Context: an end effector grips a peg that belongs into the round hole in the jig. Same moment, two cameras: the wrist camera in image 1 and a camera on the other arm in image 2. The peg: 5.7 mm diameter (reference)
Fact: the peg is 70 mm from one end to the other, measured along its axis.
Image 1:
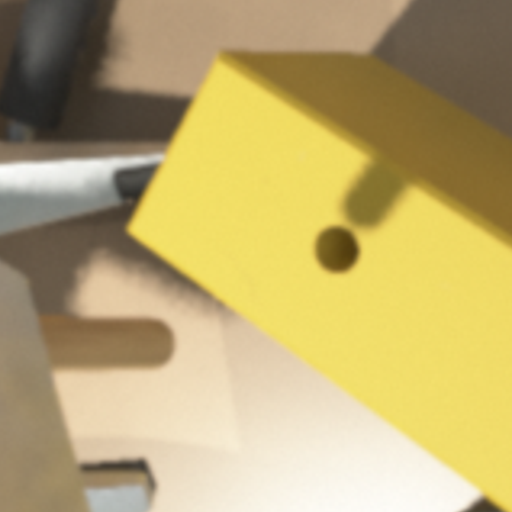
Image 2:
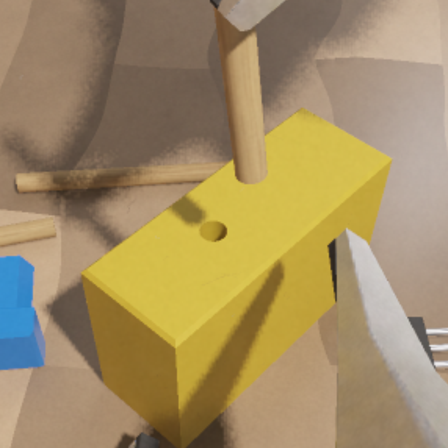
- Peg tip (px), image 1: [152, 343]
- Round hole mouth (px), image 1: [336, 249]
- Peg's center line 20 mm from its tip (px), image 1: [53, 344]
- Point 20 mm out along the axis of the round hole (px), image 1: [259, 265]
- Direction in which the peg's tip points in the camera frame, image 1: [0.61, 0.07, 0.79]
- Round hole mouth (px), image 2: [213, 231]
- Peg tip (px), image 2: [251, 173]
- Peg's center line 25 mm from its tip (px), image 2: [238, 47]
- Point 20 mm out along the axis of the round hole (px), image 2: [214, 161]
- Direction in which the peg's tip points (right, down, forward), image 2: [0.10, 0.63, 0.77]
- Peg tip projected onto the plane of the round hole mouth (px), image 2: [244, 270]
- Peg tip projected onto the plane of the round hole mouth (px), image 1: [266, 314]
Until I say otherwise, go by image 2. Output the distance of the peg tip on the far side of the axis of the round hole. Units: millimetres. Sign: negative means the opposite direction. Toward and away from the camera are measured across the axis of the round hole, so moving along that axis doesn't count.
-10.6
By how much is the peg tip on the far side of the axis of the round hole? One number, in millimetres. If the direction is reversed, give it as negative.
-10.6
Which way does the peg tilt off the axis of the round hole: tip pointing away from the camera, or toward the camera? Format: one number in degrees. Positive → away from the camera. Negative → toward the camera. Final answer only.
-2
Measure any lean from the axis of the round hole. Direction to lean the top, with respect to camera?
Toward the camera.
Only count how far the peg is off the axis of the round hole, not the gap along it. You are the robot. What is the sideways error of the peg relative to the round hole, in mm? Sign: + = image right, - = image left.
+6.9 mm
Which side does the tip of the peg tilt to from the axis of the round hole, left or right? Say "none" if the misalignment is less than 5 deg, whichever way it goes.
Right
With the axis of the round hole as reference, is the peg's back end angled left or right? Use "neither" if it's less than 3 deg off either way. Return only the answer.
Left
